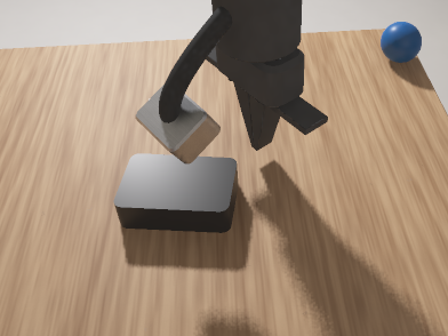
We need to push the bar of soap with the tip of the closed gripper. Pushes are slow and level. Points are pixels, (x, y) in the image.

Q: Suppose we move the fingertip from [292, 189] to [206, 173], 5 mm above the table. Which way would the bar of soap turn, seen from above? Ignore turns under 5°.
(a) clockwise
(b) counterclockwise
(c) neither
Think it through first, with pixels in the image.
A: In the image, it goes mostly left.
The center of mass is at [179, 192]. Projected to the push's height, it's at [180, 197].
The push's line passes above the center of mass.
Pushing left, above the center of mass, turns it counterclockwise.
Answer: b
